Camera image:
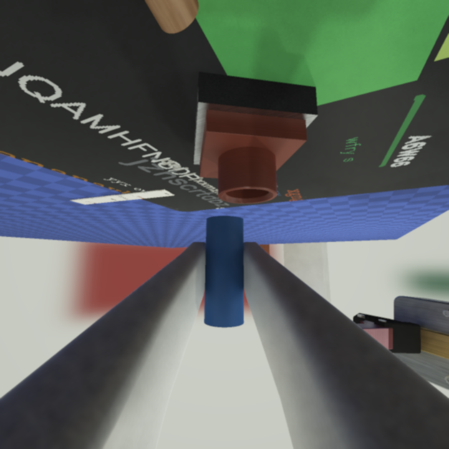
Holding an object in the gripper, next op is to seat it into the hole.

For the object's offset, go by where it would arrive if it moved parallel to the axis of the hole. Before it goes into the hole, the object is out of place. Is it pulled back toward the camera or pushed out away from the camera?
Pushed out

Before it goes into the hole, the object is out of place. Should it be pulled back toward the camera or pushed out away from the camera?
Pulled back

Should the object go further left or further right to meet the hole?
right

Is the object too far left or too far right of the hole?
left
